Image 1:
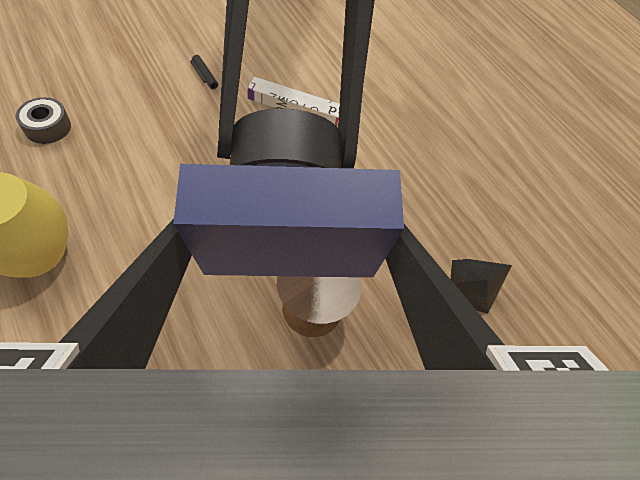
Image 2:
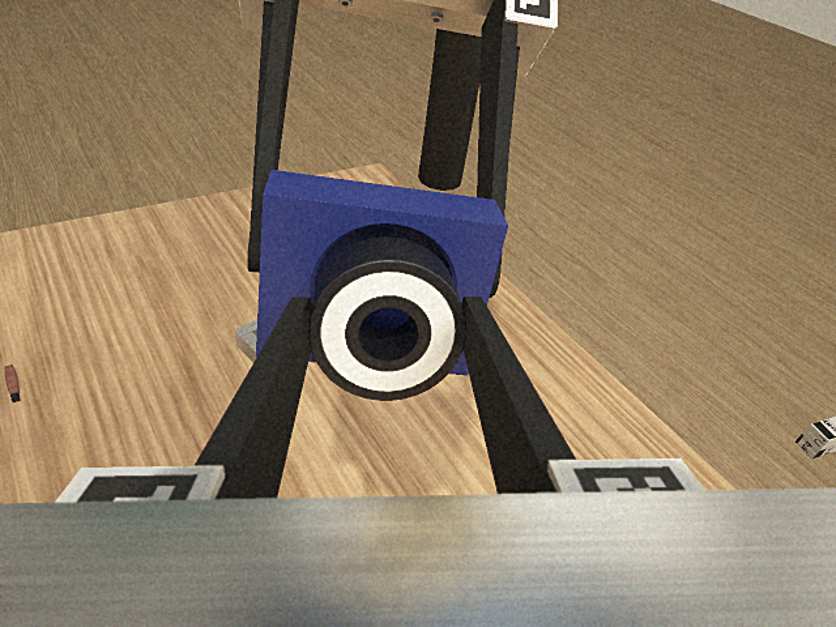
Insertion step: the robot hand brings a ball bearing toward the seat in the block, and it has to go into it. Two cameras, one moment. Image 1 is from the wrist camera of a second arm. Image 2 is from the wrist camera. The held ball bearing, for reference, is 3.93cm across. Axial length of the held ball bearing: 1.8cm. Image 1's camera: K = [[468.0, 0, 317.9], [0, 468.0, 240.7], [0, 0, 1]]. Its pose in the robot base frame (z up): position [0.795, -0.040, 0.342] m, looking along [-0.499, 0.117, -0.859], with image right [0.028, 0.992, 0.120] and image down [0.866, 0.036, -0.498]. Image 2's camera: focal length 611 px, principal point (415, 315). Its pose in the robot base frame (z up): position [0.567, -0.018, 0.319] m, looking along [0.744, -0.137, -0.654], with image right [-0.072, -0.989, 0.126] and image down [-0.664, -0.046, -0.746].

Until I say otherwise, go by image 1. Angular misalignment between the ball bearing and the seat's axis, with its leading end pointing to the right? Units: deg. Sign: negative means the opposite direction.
-1.3
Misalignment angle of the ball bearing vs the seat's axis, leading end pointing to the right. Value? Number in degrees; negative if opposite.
-1.3
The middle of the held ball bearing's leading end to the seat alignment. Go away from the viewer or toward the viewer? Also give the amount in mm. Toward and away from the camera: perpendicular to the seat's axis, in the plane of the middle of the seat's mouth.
0.0 mm
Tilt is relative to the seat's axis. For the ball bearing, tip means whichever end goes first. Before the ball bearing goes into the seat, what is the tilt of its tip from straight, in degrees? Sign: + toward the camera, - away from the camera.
-6.4°
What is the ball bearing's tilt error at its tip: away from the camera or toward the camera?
The tip is off by 6.4° away from the camera.
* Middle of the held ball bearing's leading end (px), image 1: (285, 181)
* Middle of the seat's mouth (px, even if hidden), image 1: (284, 201)
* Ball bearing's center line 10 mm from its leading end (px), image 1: (286, 155)
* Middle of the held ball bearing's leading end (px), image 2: (385, 305)
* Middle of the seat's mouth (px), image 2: (384, 291)
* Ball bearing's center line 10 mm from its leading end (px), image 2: (387, 321)
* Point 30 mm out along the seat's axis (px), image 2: (389, 352)
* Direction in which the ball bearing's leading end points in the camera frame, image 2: [-0.08, -0.43, 0.90]
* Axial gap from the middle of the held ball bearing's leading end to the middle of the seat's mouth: 7.7 mm
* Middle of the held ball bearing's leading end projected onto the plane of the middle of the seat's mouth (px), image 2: (384, 291)
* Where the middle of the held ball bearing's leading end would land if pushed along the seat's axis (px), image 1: (284, 201)
